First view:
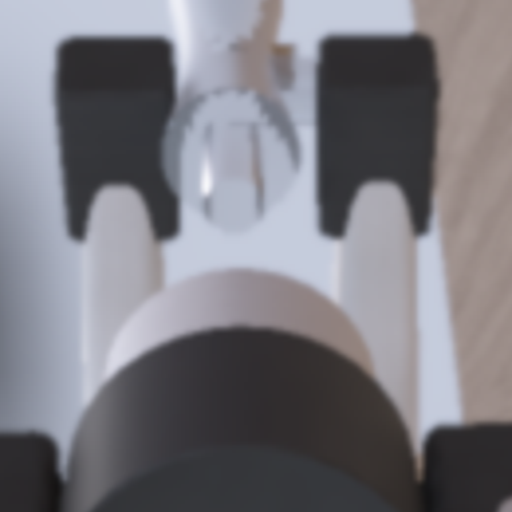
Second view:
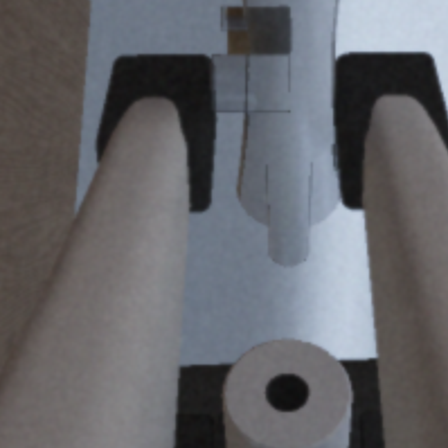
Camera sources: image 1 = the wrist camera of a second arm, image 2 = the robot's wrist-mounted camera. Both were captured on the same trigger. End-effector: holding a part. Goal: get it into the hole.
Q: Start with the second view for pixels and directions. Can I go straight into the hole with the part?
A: Yes. It's lined up and straight, so push it straight in.
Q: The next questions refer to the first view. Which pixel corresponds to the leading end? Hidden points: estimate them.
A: (233, 206)
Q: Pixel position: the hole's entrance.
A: (240, 392)
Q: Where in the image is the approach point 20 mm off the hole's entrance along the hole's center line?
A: (237, 253)
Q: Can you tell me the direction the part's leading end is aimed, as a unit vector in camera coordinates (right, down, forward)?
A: [0.05, 0.54, -0.84]
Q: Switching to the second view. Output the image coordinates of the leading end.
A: (288, 250)
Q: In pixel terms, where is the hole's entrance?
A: (287, 392)
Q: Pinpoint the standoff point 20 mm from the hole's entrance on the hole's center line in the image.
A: (286, 296)
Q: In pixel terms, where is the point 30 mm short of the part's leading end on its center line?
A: (290, 33)
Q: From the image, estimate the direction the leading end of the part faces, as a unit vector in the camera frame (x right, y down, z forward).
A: [-0.02, 0.65, 0.76]
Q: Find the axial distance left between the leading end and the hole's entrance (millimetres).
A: 28 mm
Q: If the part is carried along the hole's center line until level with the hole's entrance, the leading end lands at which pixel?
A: (288, 392)
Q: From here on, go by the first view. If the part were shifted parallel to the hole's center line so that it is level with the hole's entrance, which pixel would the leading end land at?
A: (237, 392)
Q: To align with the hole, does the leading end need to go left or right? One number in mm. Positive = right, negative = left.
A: 0
